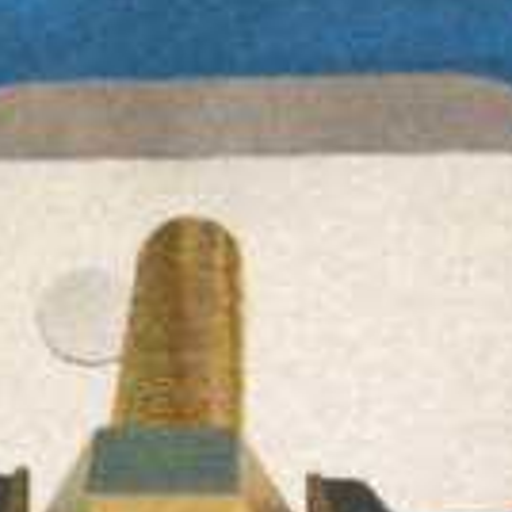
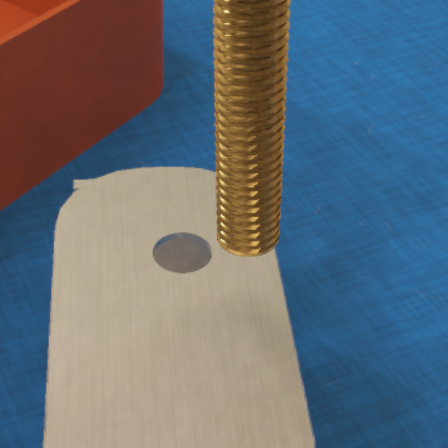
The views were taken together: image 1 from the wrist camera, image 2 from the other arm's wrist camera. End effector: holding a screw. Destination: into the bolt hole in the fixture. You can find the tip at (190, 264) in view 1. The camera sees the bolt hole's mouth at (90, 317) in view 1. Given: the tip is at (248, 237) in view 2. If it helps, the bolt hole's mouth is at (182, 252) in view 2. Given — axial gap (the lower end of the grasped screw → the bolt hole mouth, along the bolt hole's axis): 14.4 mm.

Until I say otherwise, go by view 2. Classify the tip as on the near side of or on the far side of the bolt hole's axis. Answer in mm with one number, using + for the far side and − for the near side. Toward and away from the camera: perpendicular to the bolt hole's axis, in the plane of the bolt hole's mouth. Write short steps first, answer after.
View 2: tip at (248, 237), bolt hole at (182, 252)
View 1: tip at (190, 264), bolt hole at (90, 317)
Let g be the gap along the axis, d the offset away from view 2's camera, and s the offset to the right in view 2
s ≈ 12.7 mm
In view 2 it looks 2.9 mm out along the axis: 0.73 g + 0.68 d - 0.03 s = 2.9
In view 1 it looks 9.6 mm across the axis (right is positive): -1.0 d - 0.08 s = 9.6
Solving: g = 14.4 mm, d = -10.6 mm
=> -10.6
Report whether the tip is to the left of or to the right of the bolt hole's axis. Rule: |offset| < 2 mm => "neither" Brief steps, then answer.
Tip at (248, 237), bolt hole at (182, 252)
Gap along the axis ≈ 14.4 mm
Pushed straight in, it lands at (243, 291)
Its miss has a component of 63.1 px right
Scale that way ≈ 4.96 px/mm
Offset = 63.1 / 4.96 = 12.7 mm
=> Right
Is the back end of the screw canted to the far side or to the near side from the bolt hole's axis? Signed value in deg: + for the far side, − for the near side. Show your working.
If it were straight, the screw would be seen about 48° from end-on
It's seen about 49° from end-on
Its back end leans 49 - 48 = 1° to the far side, so its tip points to the near side
=> 1
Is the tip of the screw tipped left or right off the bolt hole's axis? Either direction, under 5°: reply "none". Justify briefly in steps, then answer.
Tip at (248, 237)
30 mm back along its center line: (250, 100)
If it were straight, that would be at (258, 102)
The difference has a component of 8.2 px left
At about 6.07 px/mm, that's 8.2 / 6.07 = 1.4 mm
Its back end leans asin(1.4 / 30) = 3° that way, so its tip points right
=> none
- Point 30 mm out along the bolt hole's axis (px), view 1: (72, 422)
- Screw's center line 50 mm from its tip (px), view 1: (172, 491)
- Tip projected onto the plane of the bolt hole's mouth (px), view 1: (191, 224)
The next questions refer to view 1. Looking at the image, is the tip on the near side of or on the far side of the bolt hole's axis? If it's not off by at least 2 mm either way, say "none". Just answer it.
Near side
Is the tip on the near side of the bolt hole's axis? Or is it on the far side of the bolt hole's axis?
Near side
